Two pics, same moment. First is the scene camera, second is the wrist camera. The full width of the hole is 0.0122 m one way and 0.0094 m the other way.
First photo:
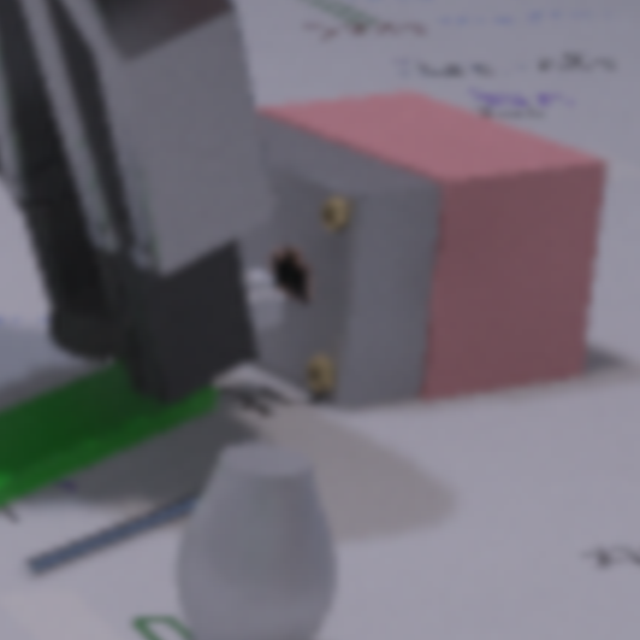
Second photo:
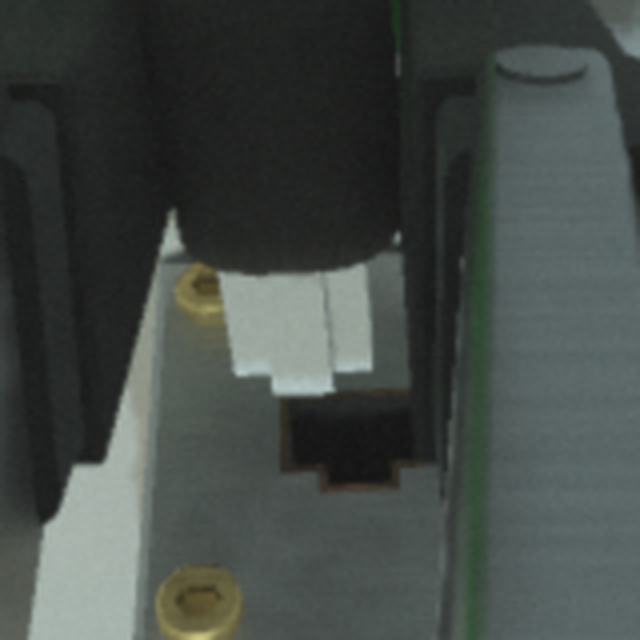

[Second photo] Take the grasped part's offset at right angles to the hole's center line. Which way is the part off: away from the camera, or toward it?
away

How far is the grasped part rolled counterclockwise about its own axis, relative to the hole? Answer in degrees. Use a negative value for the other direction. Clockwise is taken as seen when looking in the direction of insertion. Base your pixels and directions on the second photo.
-2

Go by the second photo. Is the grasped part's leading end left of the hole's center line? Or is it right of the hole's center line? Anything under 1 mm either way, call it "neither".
left
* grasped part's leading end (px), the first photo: x=264, y=299
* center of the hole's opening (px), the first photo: x=290, y=277
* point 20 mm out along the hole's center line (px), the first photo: x=208, y=288
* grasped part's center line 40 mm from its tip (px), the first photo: x=99, y=326
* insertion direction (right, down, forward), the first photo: [0.91, -0.11, 0.40]
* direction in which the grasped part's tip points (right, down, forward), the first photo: [0.90, -0.13, 0.42]
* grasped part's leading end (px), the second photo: x=305, y=344
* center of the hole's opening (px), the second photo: x=356, y=429
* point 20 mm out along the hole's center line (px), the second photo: x=350, y=279
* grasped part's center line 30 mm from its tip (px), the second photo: x=273, y=78
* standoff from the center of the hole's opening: 9 mm
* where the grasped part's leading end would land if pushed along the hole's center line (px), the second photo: x=310, y=409
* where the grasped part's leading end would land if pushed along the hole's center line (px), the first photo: x=301, y=294
